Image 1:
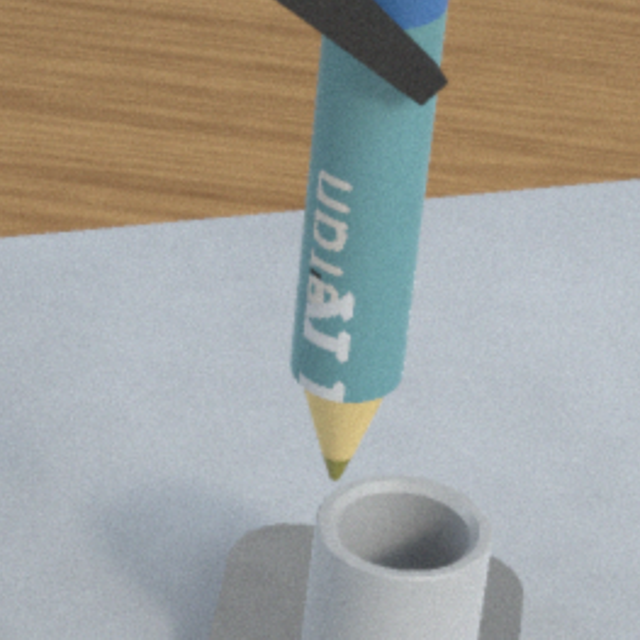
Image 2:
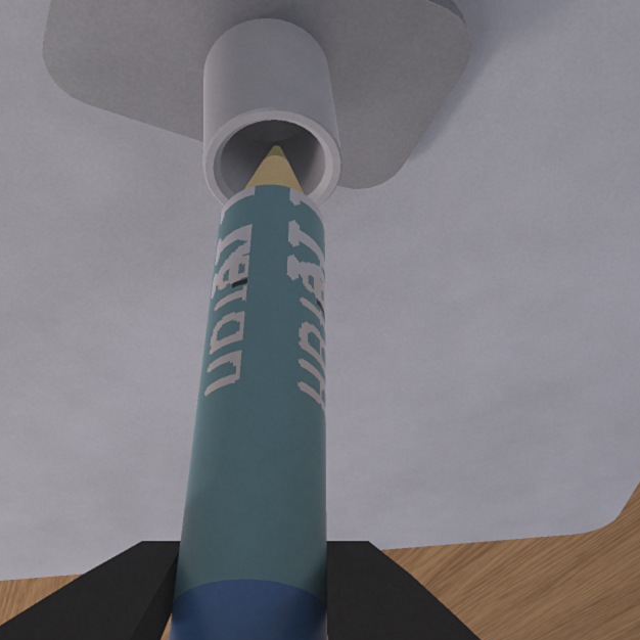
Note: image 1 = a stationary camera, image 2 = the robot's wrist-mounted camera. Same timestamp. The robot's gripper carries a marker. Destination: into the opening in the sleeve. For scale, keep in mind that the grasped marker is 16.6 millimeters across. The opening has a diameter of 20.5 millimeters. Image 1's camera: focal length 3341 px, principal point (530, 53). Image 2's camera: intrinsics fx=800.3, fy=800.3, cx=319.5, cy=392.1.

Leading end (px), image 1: (334, 477)
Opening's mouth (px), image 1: (404, 524)
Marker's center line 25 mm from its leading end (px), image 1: (349, 343)
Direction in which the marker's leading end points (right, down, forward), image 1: [-0.12, 0.84, 0.54]
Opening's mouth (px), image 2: (273, 169)
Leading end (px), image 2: (276, 149)
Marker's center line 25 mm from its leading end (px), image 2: (271, 245)
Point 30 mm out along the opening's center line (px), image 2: (281, 282)
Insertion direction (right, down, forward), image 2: [-0.08, -0.80, 0.59]
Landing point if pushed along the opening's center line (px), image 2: (273, 115)
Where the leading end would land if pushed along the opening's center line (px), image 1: (328, 531)
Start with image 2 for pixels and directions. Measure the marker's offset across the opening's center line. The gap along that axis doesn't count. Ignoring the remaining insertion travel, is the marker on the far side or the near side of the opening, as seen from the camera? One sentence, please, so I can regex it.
It is on the near side.
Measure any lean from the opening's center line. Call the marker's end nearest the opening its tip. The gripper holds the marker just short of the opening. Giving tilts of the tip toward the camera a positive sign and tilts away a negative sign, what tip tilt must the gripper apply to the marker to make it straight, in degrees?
+3°
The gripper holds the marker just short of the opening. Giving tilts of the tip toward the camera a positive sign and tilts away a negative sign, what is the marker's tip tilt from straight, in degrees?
-3°
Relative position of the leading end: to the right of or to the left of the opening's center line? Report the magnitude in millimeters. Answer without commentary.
0.8 mm right
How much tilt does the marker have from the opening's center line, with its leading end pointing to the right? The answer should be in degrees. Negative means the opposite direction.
5
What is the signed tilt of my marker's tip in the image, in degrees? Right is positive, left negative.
5°
